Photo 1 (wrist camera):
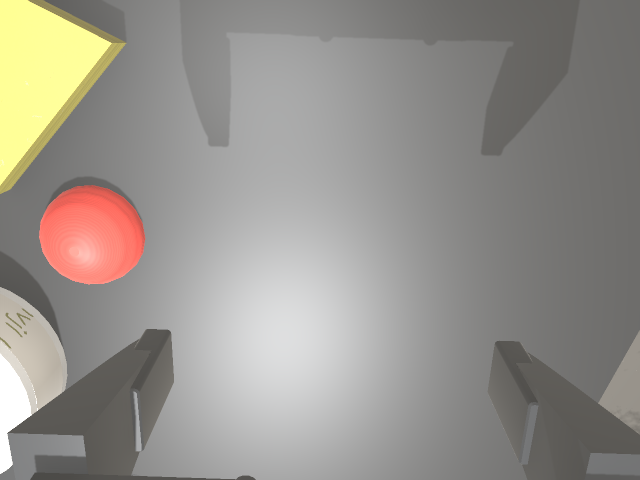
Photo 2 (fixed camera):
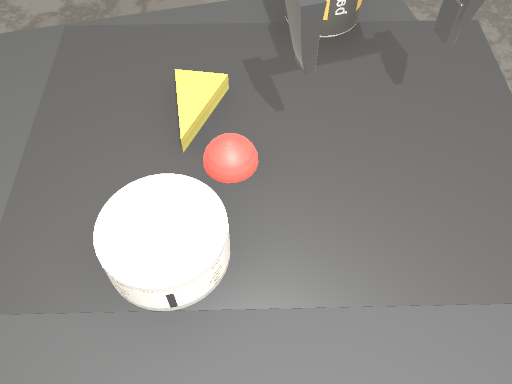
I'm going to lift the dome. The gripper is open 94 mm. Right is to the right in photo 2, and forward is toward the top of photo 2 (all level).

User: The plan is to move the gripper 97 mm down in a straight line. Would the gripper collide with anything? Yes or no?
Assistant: Yes
